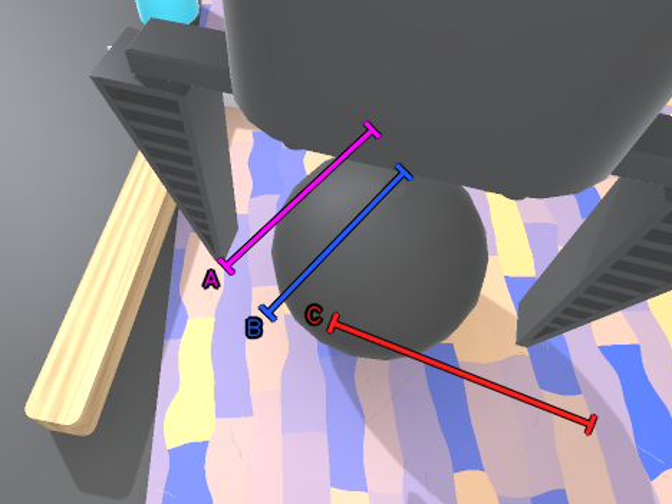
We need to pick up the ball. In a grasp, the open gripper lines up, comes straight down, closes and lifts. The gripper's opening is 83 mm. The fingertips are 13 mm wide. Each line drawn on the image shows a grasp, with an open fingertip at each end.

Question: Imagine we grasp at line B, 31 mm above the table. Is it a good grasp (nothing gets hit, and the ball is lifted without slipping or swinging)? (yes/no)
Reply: yes
